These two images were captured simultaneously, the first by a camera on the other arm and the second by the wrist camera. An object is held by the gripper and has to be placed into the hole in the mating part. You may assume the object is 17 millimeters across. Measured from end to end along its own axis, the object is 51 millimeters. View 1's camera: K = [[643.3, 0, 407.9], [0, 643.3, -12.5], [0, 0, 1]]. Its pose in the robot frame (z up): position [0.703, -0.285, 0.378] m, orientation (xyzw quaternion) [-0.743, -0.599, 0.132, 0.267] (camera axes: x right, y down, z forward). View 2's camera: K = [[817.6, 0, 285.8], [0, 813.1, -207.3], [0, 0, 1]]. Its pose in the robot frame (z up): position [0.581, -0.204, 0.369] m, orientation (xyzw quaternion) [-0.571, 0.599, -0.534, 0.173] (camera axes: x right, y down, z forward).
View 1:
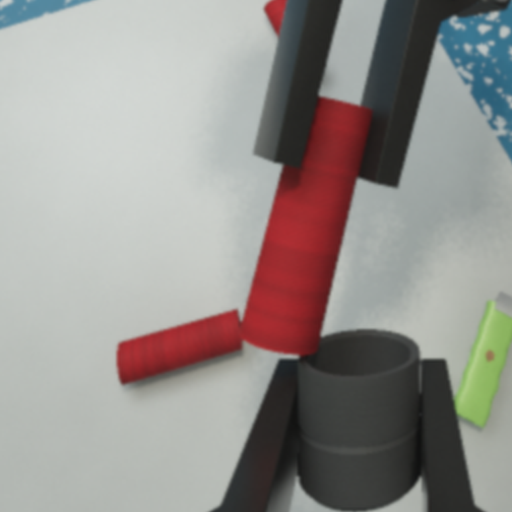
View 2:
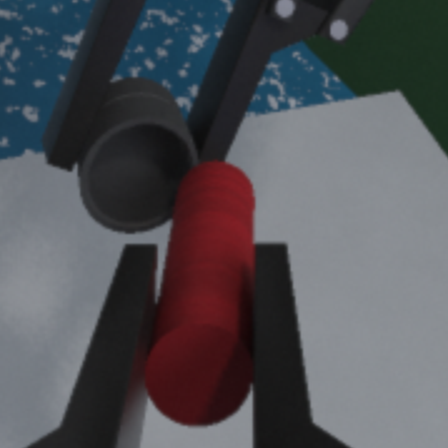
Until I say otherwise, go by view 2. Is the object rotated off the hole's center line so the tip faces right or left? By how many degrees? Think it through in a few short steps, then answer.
Tip at [215, 198]
50 mm back along its center line: [199, 372]
If it were straight, that would be at [282, 364]
The difference has a component of 82.3 px left
At about 6.62 px/mm, that's 82.3 / 6.62 = 12.4 mm
Its back end leans asin(12.4 / 50) = 14° that way, so its tip points right
Answer: right, 14°
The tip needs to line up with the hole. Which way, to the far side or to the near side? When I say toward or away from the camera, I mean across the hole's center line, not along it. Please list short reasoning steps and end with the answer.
View 2: tip at [215, 198], hole at [140, 175]
View 1: tip at [278, 339], hole at [359, 351]
Let g be the gap along the axis, d the offset away from view 2's camera, and s the offset to the right in view 2
s ≈ 13.4 mm
In view 2 it looks 9.8 mm out along the axis: 0.48 g + 0.87 d - 0.06 s = 9.8
In view 1 it looks 3.0 mm out along the axis: 0.93 g + 0.28 d - 0.22 s = 3.0
Solving: g = 3.3 mm, d = 10.4 mm
Answer: near side
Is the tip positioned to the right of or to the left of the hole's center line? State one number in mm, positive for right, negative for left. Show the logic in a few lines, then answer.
Tip at [215, 198], hole at [140, 175]
Gap along the axis ≈ 3.4 mm
Pushed straight in, it lands at [212, 190]
Its miss has a component of 64.0 px right
Scale that way ≈ 4.76 px/mm
Offset = 64.0 / 4.76 = 13.4 mm
Answer: +13.4
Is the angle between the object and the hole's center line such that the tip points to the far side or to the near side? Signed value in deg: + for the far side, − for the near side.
+5
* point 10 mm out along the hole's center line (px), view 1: [359, 301]
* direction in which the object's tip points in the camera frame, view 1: [-0.22, 0.94, -0.25]
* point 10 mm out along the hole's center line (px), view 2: [146, 200]
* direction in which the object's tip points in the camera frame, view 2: [-0.03, -0.05, 1.00]
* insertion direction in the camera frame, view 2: [-0.29, -0.06, 0.95]
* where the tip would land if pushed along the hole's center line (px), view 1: [278, 357]
